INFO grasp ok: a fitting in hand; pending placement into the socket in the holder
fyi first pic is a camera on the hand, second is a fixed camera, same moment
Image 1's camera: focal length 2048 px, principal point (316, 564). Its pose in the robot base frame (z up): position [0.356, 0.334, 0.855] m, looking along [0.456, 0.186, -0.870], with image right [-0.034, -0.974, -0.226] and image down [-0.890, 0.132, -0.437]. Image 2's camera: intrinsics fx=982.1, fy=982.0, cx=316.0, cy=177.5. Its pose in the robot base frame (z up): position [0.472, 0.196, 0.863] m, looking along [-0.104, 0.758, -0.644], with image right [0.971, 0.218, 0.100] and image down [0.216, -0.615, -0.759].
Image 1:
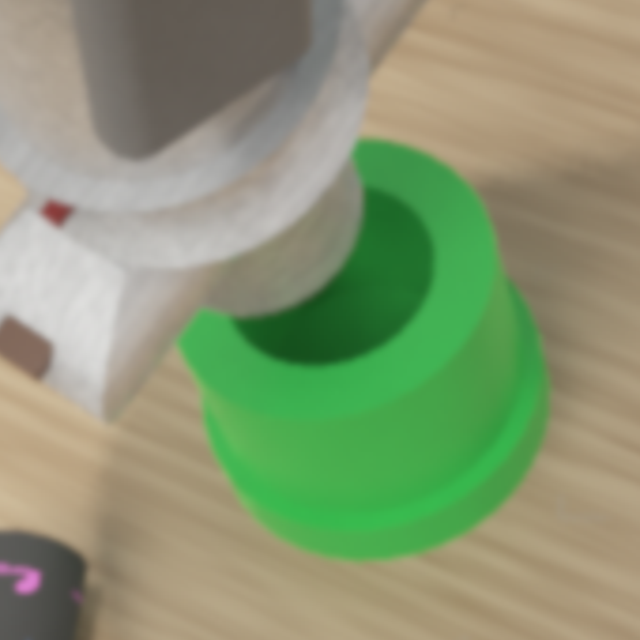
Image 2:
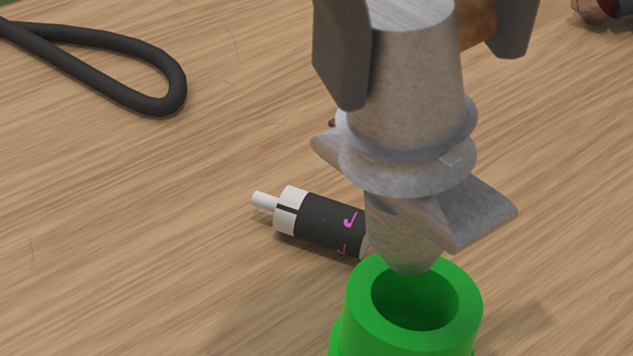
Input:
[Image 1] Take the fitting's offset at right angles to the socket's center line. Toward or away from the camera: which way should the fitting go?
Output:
Away from the camera

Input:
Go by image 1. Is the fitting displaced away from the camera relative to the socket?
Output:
No

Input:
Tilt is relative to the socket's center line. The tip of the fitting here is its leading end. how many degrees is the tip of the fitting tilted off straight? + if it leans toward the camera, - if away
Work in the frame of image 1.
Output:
-10°

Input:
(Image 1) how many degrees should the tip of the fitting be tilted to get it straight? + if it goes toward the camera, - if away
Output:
+10°

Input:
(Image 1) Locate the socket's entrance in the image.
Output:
(328, 273)

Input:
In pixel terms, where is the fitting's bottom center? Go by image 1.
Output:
(275, 250)

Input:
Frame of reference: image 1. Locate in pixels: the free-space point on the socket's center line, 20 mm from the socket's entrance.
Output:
(280, 152)

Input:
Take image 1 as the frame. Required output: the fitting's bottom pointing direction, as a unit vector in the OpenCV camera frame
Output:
[0.22, 0.27, 0.94]

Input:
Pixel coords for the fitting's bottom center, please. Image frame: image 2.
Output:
(410, 258)

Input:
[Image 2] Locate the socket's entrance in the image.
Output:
(414, 297)

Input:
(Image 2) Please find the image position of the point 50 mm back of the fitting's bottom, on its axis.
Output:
(405, 84)

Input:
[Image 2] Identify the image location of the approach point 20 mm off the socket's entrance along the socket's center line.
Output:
(428, 238)

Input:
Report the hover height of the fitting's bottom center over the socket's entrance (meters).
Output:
0.010 m

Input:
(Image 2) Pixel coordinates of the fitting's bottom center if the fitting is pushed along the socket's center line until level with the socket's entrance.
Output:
(404, 285)

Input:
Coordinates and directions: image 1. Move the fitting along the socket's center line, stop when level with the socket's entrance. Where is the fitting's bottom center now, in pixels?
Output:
(298, 304)
